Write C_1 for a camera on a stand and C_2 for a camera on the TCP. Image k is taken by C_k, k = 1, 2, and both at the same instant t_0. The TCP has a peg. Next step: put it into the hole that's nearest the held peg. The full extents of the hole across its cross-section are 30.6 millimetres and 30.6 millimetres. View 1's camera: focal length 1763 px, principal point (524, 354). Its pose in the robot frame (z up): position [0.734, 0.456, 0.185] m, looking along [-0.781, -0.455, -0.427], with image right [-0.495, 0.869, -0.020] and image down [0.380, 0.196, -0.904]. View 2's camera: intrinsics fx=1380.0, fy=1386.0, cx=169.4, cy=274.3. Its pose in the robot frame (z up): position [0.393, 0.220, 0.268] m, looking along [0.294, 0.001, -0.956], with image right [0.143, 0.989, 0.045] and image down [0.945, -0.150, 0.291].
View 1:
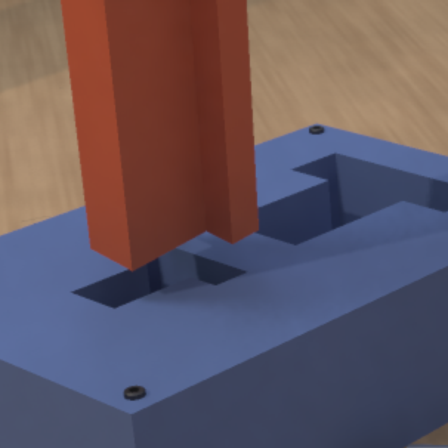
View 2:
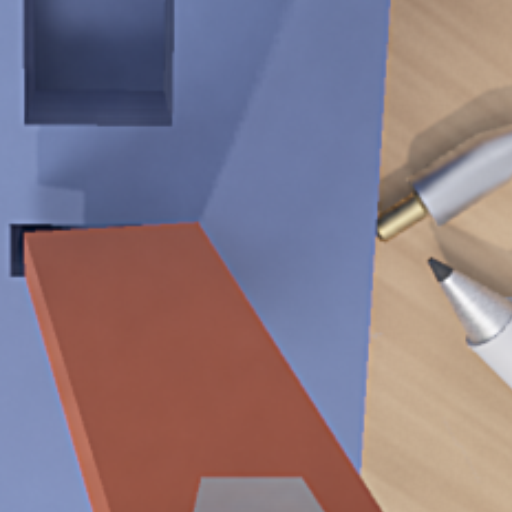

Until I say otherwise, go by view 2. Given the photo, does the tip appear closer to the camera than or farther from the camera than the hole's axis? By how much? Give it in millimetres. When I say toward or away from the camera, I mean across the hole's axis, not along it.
Closer, 3 mm
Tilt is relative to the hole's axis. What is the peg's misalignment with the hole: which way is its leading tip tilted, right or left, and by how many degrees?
Left, 9 degrees
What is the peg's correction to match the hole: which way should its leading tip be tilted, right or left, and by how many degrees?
Right, 9 degrees
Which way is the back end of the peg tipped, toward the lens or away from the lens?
Away from the lens
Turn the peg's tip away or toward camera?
away
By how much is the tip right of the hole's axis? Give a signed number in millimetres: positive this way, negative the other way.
2
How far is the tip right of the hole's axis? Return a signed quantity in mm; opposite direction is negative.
2
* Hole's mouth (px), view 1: (148, 277)
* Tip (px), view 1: (162, 232)
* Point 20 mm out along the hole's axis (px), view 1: (137, 191)
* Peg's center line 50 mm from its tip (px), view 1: (143, 19)
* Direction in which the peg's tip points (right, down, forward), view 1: [-0.04, 0.81, 0.59]
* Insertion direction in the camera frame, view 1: [0.02, 0.90, 0.43]
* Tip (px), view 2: (112, 308)
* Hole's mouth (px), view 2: (98, 309)
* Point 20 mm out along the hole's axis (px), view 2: (97, 348)
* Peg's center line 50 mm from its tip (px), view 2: (174, 459)
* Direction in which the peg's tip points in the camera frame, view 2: [-0.21, -0.39, 0.90]
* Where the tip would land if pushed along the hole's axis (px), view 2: (112, 290)
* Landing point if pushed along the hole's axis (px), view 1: (167, 275)
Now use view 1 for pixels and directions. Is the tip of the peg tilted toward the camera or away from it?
away
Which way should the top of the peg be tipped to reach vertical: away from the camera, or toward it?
away
